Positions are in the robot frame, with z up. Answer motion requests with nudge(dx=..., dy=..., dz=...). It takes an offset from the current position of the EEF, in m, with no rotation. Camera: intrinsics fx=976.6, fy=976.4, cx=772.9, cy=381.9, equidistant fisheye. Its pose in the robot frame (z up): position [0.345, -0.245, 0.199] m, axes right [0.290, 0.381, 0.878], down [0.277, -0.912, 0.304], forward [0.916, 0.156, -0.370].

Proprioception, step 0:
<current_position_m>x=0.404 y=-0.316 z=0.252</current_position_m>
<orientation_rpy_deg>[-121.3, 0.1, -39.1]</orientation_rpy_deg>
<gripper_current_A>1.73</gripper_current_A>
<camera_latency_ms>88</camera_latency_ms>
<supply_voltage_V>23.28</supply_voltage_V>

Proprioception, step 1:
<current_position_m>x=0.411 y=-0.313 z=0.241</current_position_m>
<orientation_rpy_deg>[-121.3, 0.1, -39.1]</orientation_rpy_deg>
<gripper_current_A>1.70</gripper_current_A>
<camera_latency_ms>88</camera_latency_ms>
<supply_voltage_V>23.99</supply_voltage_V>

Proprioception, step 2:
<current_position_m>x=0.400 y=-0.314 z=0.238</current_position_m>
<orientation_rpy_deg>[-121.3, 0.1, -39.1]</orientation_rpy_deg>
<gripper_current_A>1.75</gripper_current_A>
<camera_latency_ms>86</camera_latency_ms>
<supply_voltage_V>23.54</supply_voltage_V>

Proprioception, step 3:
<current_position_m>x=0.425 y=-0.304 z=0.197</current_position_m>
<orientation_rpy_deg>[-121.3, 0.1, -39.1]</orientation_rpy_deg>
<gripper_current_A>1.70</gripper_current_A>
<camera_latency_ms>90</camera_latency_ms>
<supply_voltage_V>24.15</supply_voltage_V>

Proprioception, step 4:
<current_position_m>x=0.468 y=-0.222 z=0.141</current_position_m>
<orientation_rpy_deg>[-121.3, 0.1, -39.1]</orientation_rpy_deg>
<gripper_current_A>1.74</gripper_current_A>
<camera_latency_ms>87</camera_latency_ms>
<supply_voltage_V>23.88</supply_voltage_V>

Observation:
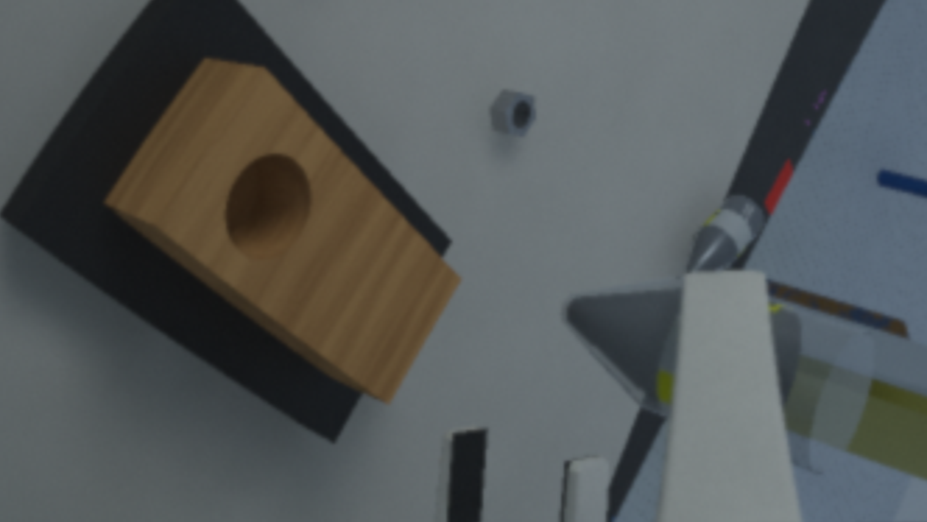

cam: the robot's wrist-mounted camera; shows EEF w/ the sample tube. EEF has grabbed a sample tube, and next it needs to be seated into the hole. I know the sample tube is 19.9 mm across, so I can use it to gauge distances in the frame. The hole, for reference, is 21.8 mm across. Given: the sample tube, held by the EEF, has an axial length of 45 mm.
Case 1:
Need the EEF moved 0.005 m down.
nudge(dx=0.000, dy=0.000, dz=-0.005)
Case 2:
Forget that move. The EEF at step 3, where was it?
x=0.425 y=-0.304 z=0.197
